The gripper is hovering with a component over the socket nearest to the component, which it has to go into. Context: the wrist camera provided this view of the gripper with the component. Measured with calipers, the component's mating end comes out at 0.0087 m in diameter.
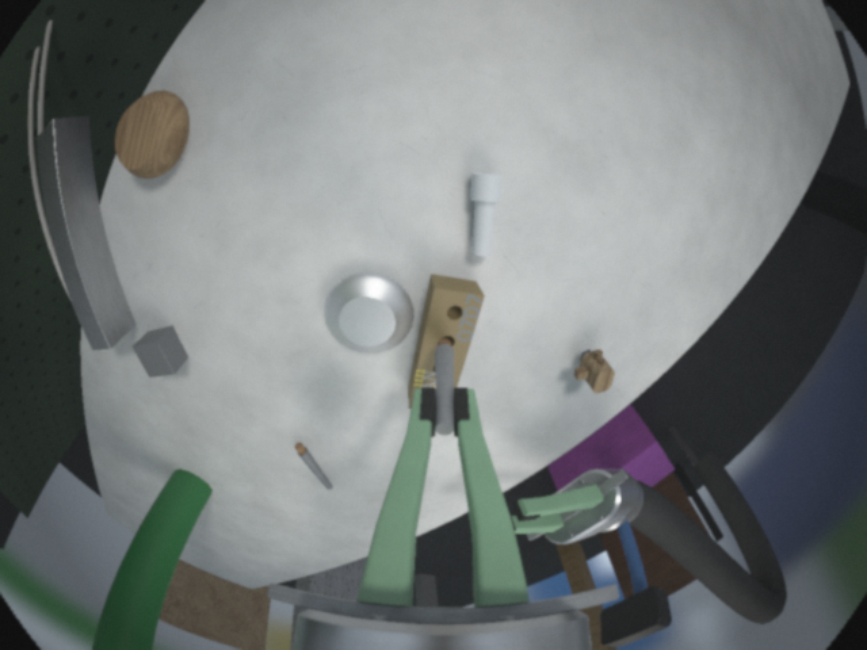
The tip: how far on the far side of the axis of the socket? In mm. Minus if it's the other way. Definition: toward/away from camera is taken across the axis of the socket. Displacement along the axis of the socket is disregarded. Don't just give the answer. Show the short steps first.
Tip at (444, 344), socket at (447, 342)
Gap along the axis ≈ 3.0 mm
Pushed straight in, it lands at (443, 342)
Its miss has a component of 0.8 px to the near side
Scale that way ≈ 1.31 px/mm
Offset = 0.8 / 1.31 = 0.6 mm
Answer: -0.6

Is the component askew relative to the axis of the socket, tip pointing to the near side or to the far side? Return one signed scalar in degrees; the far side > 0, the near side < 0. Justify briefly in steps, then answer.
If it were straight, the component would be seen about 34° from end-on
It's seen about 29° from end-on
Its tail end leans 34 - 29 = 5° to the near side, so its tip points to the far side
Answer: 5

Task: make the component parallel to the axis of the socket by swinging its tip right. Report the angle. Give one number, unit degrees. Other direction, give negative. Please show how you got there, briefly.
Tip at (444, 344)
50 mm back along its center line: (444, 393)
If it were straight, that would be at (456, 399)
The difference has a component of 10.2 px left
At about 2.03 px/mm, that's 10.2 / 2.03 = 5.0 mm
Its tail end leans asin(5.0 / 50) = 6° that way, so its tip points right
Answer: -6

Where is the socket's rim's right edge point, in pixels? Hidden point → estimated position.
(454, 340)

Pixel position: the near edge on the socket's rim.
(445, 335)

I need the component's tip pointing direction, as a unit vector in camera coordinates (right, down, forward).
[0.03, -0.42, 0.91]

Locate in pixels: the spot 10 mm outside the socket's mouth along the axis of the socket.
(449, 351)

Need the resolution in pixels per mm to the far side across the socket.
1.3

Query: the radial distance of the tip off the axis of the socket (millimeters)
2.2
